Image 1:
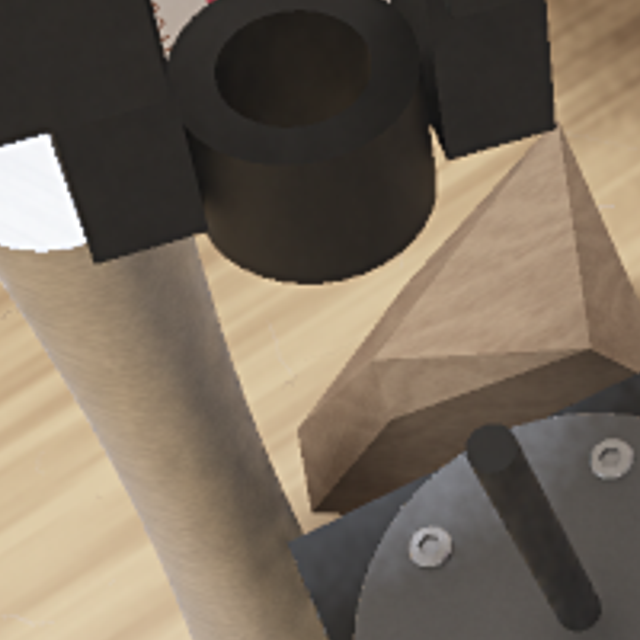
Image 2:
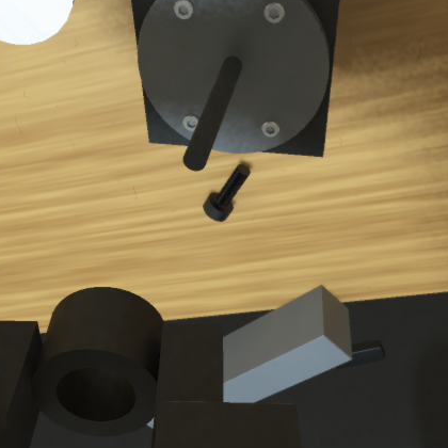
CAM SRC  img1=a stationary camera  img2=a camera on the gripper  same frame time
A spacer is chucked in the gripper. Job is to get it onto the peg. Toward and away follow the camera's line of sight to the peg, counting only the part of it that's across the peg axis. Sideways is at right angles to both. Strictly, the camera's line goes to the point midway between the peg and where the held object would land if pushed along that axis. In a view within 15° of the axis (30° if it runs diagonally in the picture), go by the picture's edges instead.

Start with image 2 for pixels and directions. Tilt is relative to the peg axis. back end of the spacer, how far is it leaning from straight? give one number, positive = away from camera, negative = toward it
-11°

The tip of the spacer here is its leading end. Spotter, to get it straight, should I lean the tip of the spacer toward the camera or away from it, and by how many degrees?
Toward the camera, 11°

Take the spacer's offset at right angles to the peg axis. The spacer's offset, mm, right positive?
-3.3 mm

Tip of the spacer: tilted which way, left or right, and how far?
8° to the left

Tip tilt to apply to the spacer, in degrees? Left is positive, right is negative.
-8°
